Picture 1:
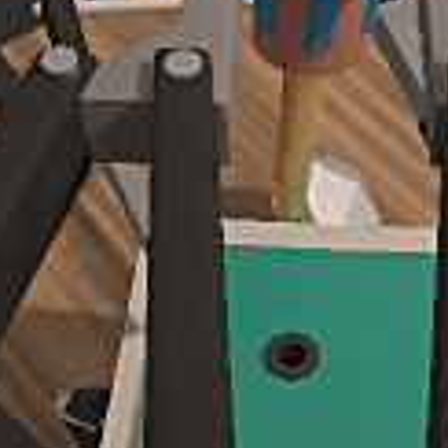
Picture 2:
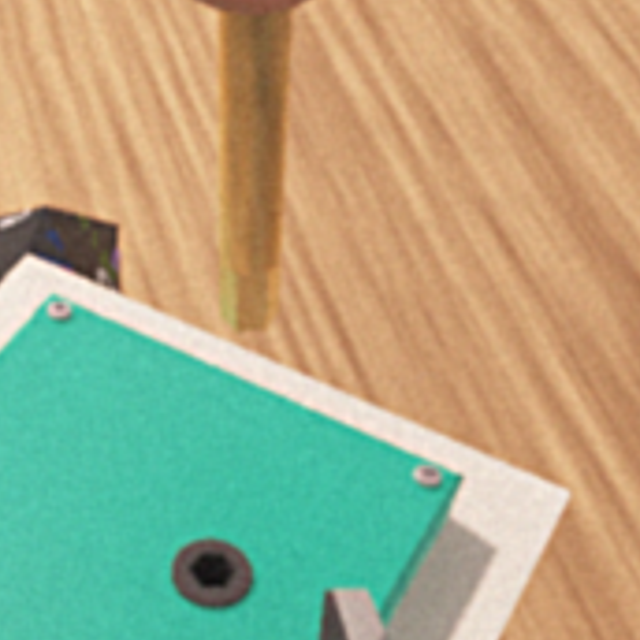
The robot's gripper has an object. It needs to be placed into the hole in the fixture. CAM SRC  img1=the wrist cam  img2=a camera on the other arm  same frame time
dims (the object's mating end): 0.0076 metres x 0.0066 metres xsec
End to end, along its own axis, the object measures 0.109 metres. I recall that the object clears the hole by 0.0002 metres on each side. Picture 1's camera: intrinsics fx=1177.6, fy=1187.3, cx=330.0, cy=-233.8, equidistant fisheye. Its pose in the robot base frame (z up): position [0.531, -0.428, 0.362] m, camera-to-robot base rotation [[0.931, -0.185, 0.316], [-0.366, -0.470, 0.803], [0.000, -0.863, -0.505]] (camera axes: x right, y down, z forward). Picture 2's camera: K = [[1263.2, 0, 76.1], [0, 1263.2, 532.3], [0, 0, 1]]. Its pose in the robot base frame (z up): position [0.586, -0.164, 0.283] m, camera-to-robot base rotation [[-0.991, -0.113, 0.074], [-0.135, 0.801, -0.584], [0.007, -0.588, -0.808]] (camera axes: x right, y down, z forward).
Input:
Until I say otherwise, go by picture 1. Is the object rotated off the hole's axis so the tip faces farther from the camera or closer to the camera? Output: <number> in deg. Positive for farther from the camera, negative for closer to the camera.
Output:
-1
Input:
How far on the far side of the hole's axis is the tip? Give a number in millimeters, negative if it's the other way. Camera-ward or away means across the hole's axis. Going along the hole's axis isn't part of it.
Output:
+0.4
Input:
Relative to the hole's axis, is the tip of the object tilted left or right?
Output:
left
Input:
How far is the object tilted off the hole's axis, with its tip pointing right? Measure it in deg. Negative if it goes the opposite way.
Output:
-6
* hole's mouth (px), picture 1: (291, 354)
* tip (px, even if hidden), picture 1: (287, 208)
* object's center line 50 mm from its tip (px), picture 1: (310, 28)
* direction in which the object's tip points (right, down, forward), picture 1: [-0.10, 0.87, 0.49]
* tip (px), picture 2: (248, 316)
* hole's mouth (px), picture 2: (212, 570)
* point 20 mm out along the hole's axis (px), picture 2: (224, 495)
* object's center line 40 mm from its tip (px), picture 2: (255, 24)
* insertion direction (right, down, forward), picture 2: [-0.01, 0.59, 0.81]
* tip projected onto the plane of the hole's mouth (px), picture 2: (207, 570)
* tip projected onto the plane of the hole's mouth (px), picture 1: (294, 352)
